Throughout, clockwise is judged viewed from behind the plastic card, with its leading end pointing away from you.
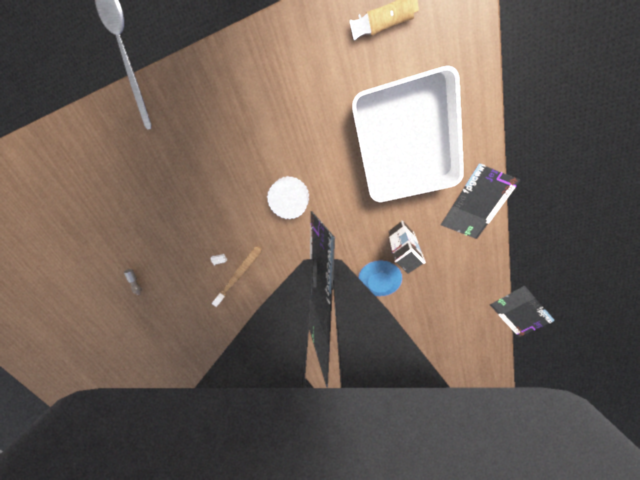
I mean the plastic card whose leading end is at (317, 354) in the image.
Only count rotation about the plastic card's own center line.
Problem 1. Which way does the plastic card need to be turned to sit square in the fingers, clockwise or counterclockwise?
clockwise
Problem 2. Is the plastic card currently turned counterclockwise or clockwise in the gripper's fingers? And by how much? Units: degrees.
13° counterclockwise
